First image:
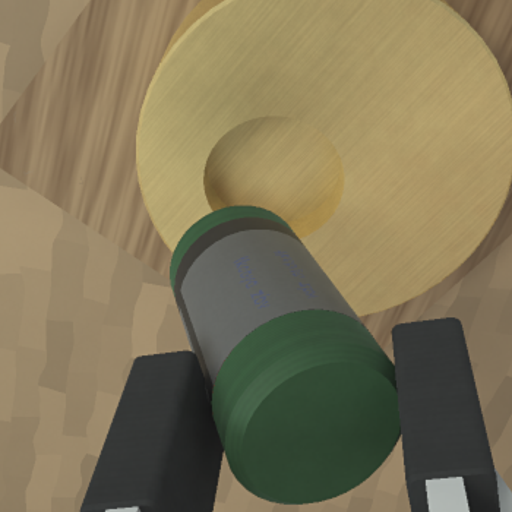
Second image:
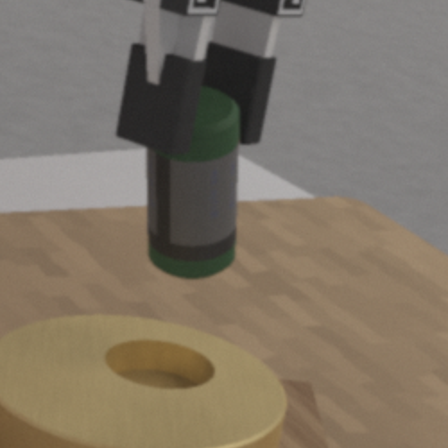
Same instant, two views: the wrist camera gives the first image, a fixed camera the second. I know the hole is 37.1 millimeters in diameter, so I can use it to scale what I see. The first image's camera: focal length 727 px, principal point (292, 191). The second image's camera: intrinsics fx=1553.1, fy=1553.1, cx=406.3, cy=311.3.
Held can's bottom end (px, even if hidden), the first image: (234, 263)
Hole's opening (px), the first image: (274, 182)
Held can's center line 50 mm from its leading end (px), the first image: (307, 402)
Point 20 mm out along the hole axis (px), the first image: (274, 218)
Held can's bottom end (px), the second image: (191, 257)
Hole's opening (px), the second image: (160, 363)
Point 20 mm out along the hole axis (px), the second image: (168, 310)
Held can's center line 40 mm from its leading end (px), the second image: (192, 154)
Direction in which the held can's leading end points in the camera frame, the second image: [-0.09, 0.79, 0.61]
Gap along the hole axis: 36.9 mm
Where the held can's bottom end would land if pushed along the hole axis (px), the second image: (175, 356)
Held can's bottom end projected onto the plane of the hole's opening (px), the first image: (240, 188)
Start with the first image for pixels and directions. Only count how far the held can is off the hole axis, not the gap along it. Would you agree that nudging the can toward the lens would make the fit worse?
No
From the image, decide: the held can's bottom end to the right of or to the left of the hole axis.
Left
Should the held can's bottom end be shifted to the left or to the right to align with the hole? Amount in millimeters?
Right, 8.8 mm
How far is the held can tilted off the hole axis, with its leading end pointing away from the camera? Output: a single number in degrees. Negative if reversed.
6
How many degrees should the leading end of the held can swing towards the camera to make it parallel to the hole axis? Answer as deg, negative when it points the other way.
6
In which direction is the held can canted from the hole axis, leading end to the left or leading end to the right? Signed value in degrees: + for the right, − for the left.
-15
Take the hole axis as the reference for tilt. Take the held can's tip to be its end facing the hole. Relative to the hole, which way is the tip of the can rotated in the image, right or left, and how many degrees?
Left, 15 degrees
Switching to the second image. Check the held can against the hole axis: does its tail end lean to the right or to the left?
Left
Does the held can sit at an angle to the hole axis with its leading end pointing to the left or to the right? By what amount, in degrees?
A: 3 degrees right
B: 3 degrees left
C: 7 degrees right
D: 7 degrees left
C
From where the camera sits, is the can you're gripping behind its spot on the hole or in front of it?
Behind
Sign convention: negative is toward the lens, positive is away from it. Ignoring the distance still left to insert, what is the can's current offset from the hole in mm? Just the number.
7.7
